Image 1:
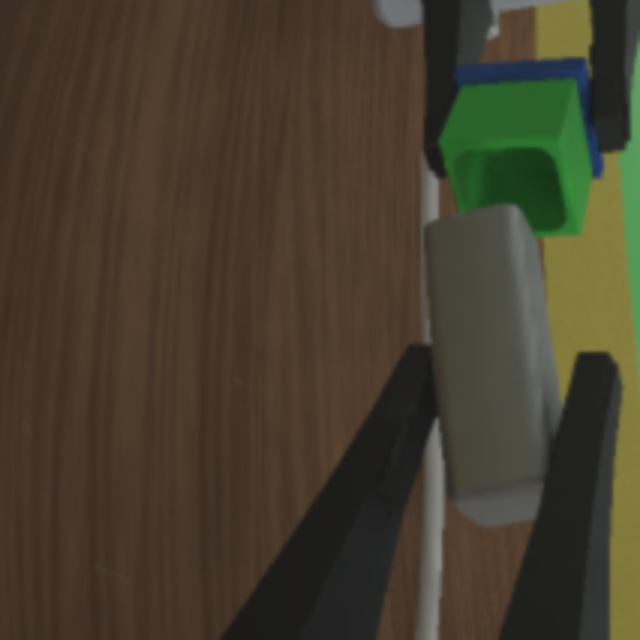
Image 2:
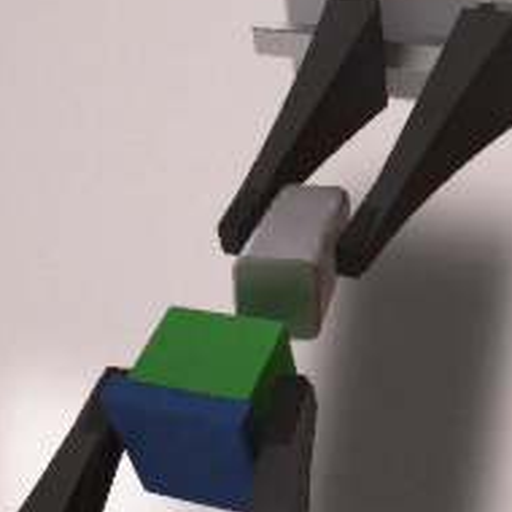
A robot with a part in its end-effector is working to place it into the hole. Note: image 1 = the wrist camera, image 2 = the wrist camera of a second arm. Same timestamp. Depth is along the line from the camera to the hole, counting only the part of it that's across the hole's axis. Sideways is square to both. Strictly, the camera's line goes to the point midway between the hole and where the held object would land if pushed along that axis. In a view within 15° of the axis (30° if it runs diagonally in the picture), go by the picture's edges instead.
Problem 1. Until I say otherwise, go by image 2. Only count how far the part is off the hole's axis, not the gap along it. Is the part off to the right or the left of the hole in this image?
The right
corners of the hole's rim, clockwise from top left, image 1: (448, 151), (552, 145), (570, 230), (472, 234)
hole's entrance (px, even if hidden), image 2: (239, 357)
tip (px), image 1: (481, 235)
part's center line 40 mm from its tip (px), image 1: (510, 469)
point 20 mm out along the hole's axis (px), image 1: (488, 270)
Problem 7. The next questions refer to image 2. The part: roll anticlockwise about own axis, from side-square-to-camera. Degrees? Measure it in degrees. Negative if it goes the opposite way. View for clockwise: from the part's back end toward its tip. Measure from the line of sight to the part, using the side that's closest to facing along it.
-24
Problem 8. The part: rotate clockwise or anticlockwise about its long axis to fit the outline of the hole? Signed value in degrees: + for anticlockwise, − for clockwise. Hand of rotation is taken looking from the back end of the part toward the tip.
-3
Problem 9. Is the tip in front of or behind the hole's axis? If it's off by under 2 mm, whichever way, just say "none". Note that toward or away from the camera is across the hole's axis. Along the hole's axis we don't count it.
in front
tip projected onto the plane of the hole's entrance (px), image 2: (249, 352)
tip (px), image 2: (275, 301)
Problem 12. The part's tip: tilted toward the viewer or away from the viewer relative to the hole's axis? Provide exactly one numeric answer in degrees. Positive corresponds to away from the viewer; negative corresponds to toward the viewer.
-22
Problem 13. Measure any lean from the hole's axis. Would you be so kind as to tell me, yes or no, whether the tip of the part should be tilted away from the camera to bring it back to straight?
Yes
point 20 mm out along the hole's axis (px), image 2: (278, 282)
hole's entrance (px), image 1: (510, 191)
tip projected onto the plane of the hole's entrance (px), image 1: (496, 185)
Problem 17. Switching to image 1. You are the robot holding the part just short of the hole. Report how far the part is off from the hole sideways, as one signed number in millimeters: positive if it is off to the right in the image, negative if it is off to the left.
-3 mm
